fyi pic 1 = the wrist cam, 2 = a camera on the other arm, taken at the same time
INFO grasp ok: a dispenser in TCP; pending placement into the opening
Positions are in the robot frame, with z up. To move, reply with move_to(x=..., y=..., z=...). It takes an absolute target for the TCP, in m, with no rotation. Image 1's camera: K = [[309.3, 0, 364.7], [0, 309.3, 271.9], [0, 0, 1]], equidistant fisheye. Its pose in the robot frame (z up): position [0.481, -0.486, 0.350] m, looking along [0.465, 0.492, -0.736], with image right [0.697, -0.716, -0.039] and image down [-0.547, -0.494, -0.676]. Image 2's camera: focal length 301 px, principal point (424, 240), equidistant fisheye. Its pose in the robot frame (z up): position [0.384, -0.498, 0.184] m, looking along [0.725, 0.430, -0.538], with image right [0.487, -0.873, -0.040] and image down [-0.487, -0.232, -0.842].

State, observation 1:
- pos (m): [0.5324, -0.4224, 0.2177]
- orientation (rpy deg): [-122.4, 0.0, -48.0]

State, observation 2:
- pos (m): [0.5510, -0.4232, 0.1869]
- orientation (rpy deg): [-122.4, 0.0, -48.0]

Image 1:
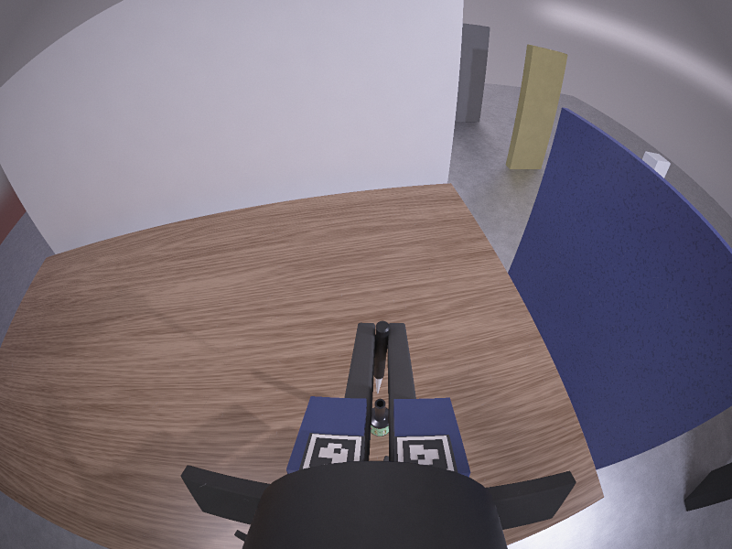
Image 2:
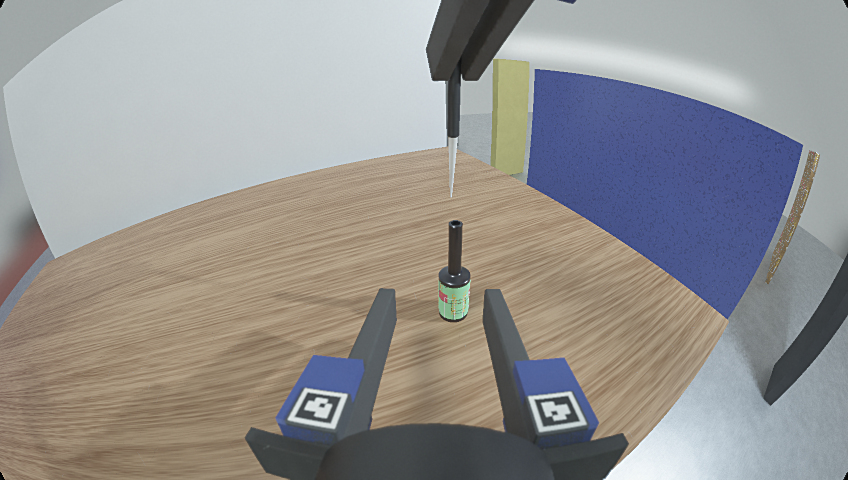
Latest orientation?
[-122.4, 0.0, -48.0]
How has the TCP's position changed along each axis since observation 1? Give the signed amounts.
[0.0186, -0.0008, -0.0308]
